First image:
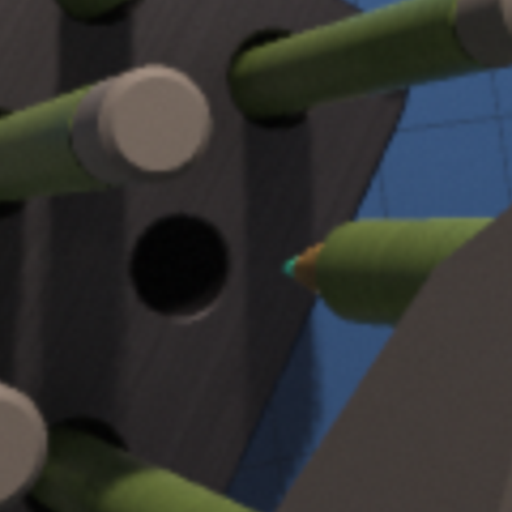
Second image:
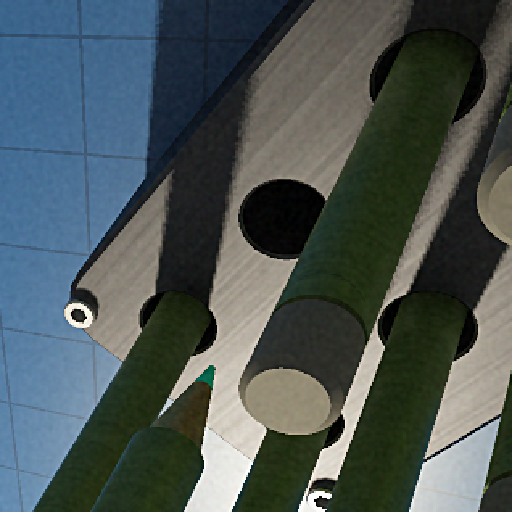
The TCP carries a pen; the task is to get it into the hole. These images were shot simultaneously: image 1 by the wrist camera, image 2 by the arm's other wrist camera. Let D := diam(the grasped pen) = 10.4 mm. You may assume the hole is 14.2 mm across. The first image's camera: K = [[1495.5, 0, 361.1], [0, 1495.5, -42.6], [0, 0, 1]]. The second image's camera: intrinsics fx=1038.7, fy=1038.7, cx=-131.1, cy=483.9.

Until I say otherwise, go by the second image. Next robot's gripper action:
It's lined up and straight, so slide it straight in.
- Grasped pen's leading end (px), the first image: [288, 268]
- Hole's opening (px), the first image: [181, 267]
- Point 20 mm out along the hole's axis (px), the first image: [229, 269]
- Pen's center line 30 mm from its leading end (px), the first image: [402, 273]
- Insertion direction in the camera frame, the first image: [-0.42, 0.17, 0.89]
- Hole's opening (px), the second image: [284, 220]
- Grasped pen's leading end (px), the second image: [211, 368]
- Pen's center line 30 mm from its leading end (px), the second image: [141, 503]
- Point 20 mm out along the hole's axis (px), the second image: [250, 283]
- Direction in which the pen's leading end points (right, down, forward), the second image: [0.49, -0.65, 0.58]
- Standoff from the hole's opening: 41.8 mm
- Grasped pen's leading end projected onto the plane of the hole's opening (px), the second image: [287, 223]
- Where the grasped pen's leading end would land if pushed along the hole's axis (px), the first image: [177, 263]
